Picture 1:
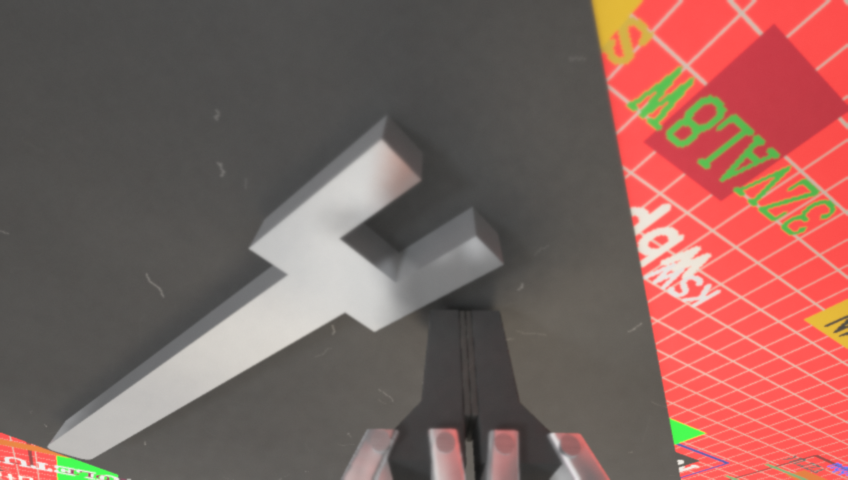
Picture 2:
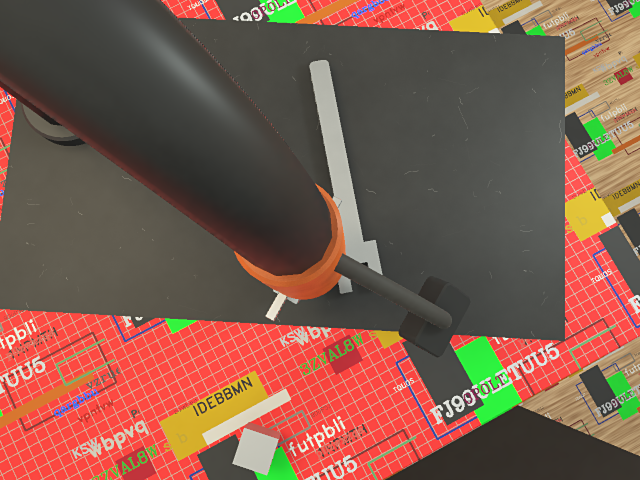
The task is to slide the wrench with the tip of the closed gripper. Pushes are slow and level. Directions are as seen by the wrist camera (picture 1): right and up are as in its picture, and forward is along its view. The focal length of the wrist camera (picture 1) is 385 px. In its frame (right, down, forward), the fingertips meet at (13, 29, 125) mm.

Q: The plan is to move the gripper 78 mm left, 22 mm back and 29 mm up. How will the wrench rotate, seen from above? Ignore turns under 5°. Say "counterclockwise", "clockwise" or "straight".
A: counterclockwise
